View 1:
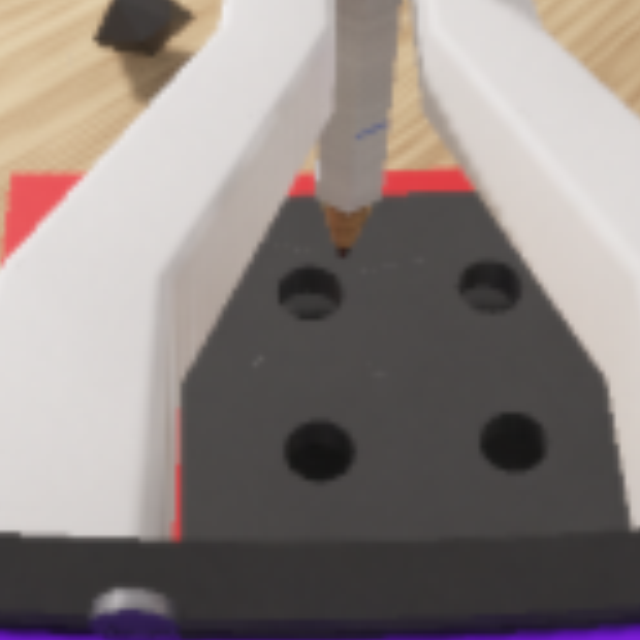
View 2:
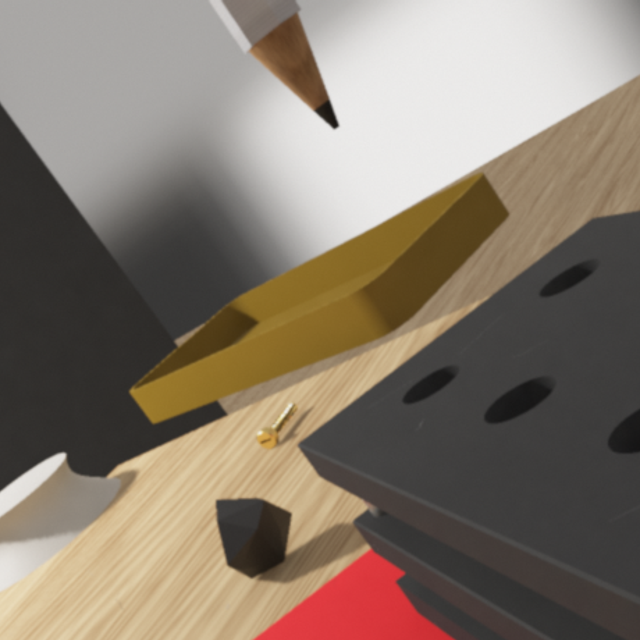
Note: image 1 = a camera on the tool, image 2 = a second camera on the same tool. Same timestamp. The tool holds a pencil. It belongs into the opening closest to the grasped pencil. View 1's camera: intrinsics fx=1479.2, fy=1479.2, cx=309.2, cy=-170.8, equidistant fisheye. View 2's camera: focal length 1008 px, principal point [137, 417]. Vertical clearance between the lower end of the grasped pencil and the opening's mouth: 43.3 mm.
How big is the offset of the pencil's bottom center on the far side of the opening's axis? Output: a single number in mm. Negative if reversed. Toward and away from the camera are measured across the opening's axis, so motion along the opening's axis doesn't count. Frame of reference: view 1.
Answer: 4.9
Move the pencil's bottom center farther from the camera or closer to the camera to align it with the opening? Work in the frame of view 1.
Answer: Closer
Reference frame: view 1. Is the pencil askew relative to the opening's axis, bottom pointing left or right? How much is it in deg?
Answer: 0 degrees
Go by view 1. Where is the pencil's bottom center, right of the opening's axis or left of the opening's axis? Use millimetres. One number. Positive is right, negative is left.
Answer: 1.1
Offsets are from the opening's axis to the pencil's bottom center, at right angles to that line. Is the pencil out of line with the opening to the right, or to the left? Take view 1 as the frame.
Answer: right
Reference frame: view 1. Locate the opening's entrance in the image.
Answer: [319, 450]
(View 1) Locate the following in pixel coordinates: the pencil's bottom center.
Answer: [342, 256]
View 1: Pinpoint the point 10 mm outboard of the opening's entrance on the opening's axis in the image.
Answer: [322, 418]
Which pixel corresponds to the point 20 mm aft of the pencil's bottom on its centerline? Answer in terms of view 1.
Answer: [350, 156]
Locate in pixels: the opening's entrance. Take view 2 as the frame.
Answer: [519, 399]
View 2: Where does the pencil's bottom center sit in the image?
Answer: [337, 128]
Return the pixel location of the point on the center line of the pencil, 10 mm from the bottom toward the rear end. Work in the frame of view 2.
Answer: [294, 64]
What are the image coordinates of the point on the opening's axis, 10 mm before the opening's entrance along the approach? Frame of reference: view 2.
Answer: [479, 339]
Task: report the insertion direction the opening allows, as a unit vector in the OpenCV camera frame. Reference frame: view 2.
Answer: [0.59, 0.79, 0.16]
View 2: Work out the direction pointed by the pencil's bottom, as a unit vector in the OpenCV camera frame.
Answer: [0.59, 0.79, 0.16]
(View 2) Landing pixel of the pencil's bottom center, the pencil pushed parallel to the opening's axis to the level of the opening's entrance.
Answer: [512, 389]
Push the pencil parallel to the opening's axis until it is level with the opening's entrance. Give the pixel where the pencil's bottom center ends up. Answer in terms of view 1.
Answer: [329, 423]
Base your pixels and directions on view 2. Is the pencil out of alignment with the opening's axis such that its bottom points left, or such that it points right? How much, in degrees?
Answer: 0 degrees
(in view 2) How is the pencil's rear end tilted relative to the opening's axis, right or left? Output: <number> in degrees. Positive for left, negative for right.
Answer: 0
